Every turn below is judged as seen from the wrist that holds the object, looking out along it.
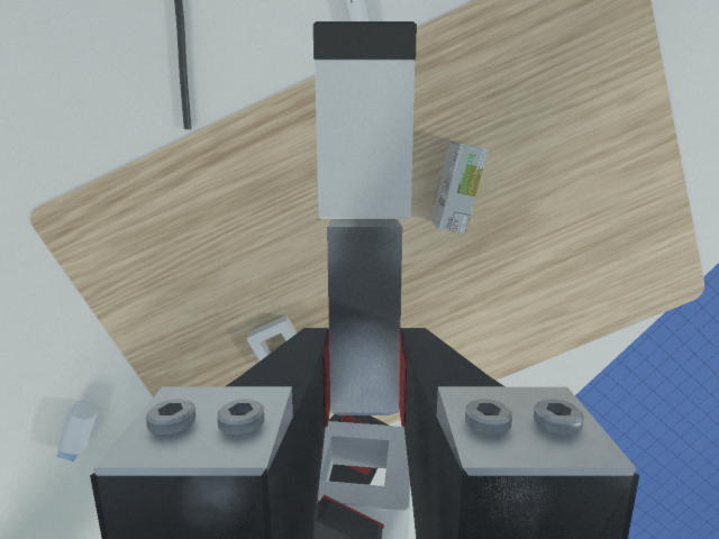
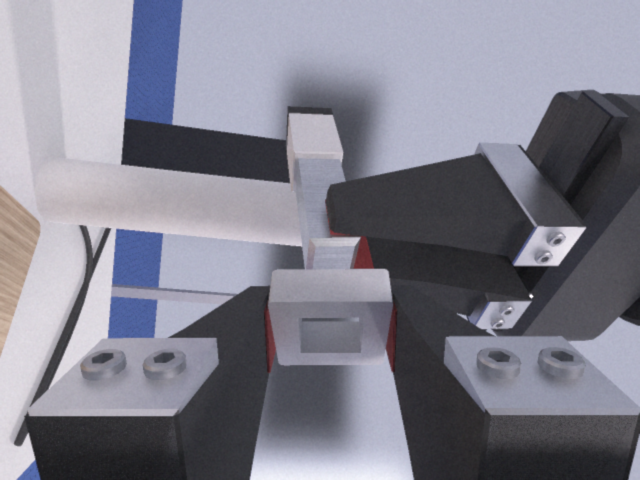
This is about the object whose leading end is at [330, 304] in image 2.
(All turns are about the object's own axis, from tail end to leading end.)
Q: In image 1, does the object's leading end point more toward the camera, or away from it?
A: Toward
